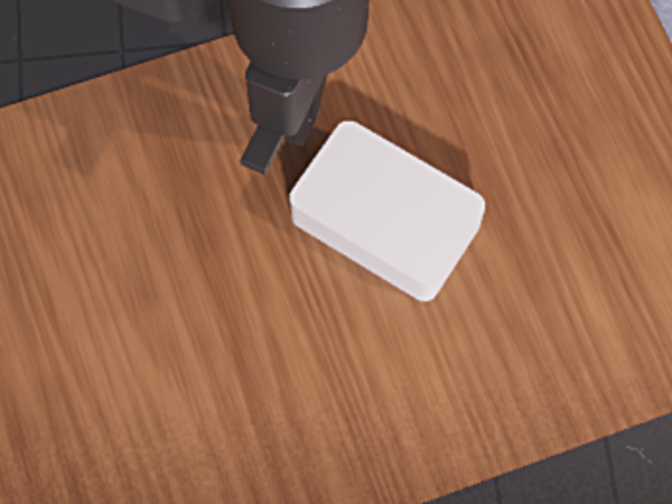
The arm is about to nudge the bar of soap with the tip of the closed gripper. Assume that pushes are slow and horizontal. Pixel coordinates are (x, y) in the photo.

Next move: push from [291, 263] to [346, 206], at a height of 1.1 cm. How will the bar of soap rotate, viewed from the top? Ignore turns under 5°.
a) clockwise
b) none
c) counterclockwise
a
